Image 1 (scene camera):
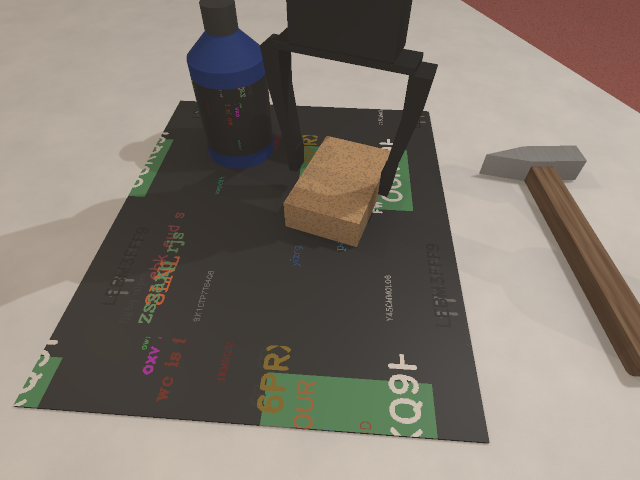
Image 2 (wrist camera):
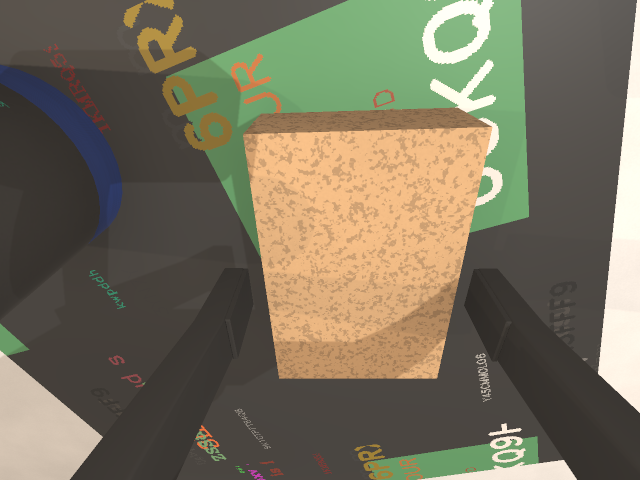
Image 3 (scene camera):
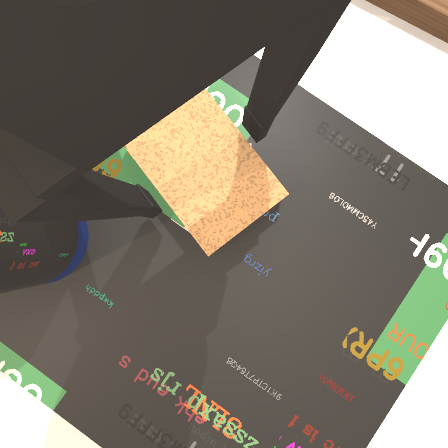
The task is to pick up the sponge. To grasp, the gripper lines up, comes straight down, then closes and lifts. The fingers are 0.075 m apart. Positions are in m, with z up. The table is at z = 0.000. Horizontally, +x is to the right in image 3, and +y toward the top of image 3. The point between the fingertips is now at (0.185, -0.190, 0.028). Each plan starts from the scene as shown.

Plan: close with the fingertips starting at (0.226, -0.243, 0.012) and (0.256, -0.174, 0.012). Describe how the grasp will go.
It slips out as the fingers close.

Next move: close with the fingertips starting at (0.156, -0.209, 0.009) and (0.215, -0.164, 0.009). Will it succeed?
Yes.

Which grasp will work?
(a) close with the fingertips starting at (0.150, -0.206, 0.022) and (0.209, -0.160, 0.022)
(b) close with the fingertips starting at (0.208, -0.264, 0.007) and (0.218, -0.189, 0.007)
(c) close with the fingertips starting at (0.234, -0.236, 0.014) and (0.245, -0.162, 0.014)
(a)

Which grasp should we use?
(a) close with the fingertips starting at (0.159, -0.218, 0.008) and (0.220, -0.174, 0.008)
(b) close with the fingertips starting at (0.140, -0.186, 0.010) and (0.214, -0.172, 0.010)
(a)

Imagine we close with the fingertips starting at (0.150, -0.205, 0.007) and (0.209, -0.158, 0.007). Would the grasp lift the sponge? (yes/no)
yes

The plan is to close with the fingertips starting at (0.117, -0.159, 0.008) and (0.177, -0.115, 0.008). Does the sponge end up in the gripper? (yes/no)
no

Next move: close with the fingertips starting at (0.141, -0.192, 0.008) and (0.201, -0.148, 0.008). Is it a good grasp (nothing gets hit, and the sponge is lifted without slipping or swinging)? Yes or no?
Yes

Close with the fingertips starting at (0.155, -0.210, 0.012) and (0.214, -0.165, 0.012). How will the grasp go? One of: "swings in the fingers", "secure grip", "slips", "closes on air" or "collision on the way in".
secure grip

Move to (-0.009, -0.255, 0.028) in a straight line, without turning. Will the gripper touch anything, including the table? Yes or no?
Yes
